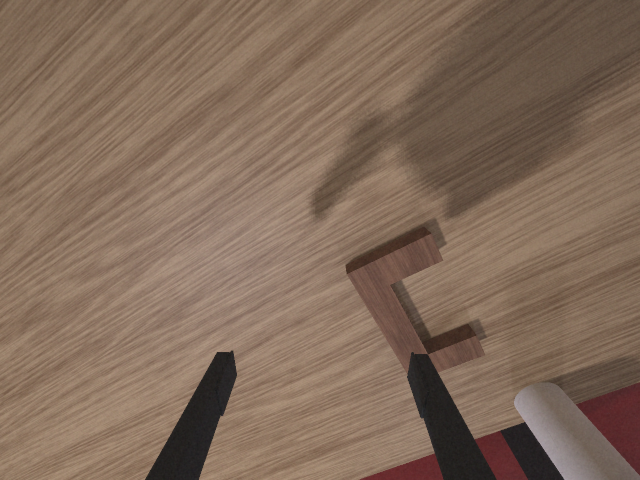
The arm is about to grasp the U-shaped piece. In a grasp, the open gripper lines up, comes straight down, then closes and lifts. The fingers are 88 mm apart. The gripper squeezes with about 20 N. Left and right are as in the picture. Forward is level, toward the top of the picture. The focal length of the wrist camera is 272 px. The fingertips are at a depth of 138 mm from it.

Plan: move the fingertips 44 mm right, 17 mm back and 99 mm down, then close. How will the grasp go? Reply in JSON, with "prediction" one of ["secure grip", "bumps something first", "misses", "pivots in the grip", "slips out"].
{"prediction": "secure grip"}

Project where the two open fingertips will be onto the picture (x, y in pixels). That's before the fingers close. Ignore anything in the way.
[322, 286] and [425, 287]

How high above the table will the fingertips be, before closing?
6 mm
